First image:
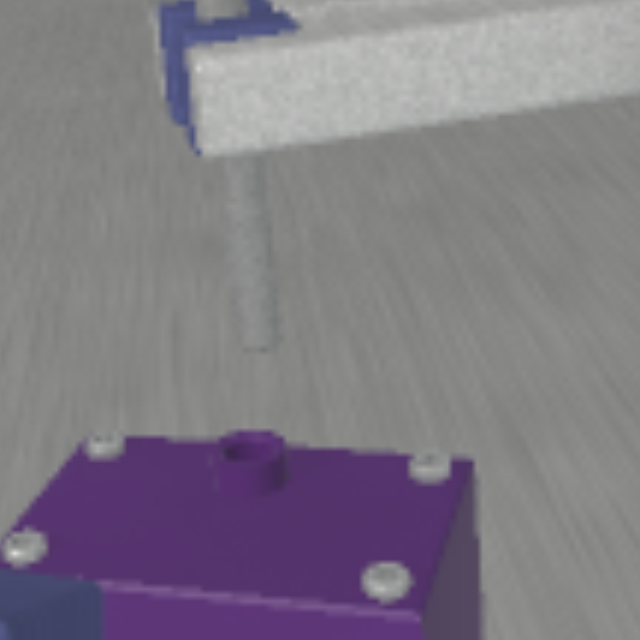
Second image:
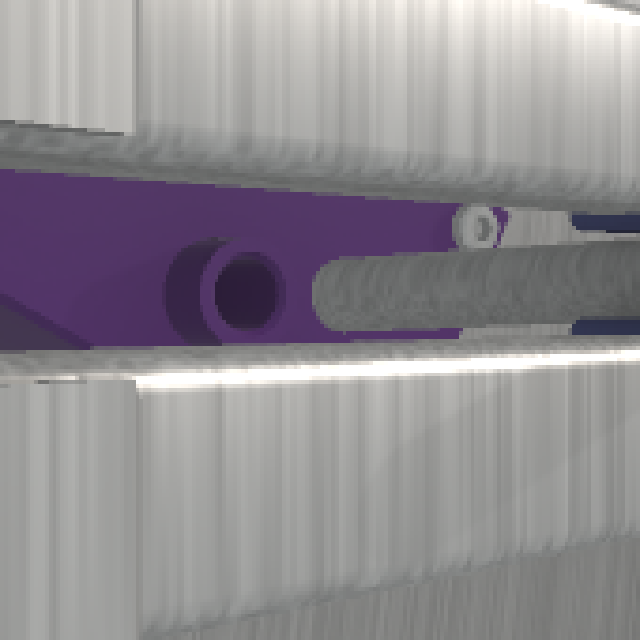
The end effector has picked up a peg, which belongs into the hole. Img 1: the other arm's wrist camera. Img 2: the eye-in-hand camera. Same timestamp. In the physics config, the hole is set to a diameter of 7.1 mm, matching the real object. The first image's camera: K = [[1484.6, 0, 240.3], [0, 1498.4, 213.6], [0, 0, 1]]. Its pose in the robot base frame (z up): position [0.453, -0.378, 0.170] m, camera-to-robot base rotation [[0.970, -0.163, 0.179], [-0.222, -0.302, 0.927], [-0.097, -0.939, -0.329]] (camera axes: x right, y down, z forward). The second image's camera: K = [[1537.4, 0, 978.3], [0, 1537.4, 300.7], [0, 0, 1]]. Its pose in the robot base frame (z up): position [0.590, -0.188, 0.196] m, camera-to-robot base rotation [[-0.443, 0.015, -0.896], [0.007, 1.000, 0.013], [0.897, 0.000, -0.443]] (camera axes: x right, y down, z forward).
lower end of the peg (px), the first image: [260, 344]
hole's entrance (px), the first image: [248, 447]
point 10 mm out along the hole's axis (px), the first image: [241, 385]
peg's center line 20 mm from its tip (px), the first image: [245, 213]
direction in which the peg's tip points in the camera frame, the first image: [0.11, 0.92, 0.37]
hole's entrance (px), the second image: [250, 294]
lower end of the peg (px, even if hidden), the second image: [337, 295]
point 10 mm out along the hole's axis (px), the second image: [323, 294]
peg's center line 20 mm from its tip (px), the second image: [508, 286]
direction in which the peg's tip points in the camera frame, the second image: [-0.90, 0.04, 0.43]
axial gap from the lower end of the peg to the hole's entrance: 16 mm
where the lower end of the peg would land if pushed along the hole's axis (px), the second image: [219, 295]
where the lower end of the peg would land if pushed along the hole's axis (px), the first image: [270, 442]
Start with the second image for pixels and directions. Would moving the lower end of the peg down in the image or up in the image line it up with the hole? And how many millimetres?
0 mm
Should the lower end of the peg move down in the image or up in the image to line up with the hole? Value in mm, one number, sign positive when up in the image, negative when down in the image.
0
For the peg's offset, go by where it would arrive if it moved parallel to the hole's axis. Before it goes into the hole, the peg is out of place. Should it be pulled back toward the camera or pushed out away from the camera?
Pushed out
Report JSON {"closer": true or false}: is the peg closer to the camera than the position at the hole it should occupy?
{"closer": true}
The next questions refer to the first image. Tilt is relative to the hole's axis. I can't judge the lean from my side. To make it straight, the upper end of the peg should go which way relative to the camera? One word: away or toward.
away
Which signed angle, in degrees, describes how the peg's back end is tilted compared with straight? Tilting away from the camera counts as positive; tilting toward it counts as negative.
-2°
